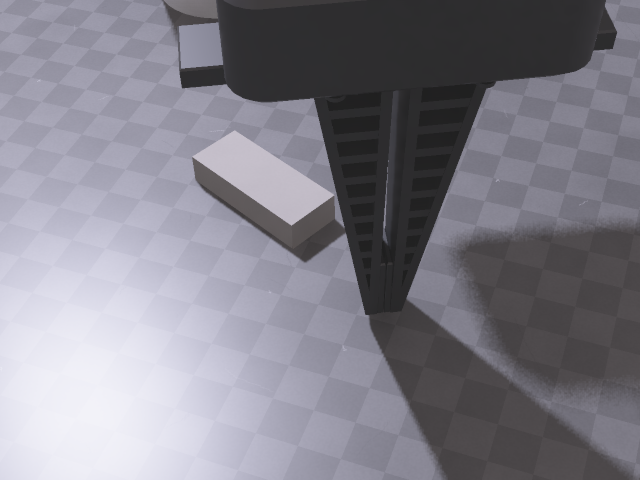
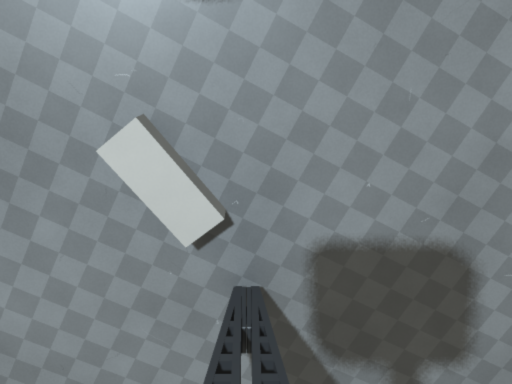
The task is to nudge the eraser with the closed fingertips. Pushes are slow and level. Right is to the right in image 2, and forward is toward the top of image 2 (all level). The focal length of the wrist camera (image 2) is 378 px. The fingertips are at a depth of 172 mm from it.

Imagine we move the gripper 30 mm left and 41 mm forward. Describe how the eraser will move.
It slides, and turns clockwise by about 15° (seen from above).
